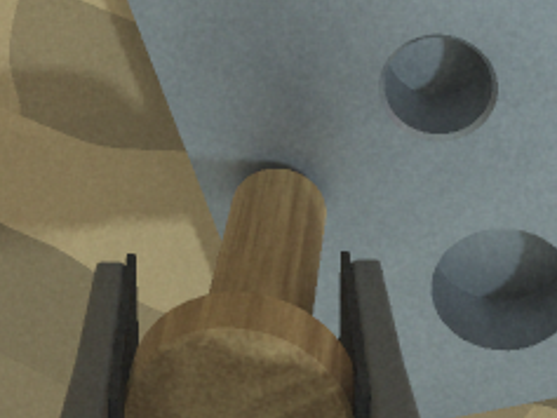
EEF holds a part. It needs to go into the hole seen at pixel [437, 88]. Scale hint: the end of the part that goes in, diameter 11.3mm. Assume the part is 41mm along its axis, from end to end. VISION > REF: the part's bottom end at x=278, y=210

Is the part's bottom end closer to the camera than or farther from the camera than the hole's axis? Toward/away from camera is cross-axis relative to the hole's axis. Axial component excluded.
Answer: Farther
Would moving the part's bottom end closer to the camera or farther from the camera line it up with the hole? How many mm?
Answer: 17.3 mm closer
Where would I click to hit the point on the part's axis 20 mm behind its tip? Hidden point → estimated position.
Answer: x=260, y=306
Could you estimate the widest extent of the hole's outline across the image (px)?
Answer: 108
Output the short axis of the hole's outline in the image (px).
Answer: 96
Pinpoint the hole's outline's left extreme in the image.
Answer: x=384, y=82
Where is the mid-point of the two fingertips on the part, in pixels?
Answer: x=238, y=312
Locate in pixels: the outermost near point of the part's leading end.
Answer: x=282, y=168
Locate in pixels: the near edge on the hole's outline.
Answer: x=444, y=40
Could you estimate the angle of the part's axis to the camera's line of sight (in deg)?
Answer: 31
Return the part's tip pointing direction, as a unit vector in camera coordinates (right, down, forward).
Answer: [0.12, -0.36, 0.92]
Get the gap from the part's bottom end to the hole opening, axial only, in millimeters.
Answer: 1.8
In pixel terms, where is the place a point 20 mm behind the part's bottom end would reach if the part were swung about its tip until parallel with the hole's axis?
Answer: x=260, y=306
